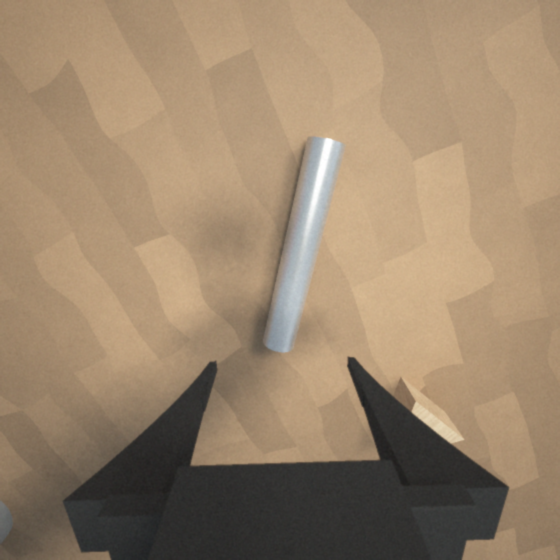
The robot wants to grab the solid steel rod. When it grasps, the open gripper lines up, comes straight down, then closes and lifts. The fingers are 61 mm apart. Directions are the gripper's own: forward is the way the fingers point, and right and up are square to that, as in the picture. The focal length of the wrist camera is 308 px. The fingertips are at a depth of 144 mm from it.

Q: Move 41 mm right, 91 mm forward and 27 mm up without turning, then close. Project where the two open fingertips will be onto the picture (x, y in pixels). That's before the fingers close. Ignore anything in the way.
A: [293, 256] and [378, 253]

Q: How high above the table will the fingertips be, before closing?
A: 16 mm

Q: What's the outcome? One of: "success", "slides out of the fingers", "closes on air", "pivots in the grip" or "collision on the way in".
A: collision on the way in

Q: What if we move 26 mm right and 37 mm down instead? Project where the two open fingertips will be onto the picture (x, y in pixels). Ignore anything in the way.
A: [276, 426] and [396, 422]

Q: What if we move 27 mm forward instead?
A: [226, 336] and [336, 332]

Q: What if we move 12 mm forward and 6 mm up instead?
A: [220, 339] and [342, 336]

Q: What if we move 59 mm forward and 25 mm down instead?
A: [236, 345] and [326, 342]

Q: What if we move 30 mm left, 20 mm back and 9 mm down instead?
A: [137, 414] and [285, 409]

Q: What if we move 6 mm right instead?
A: [228, 364] and [359, 361]

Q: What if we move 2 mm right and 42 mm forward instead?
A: [232, 323] and [334, 320]

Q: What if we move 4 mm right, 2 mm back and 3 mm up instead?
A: [223, 362] and [356, 358]
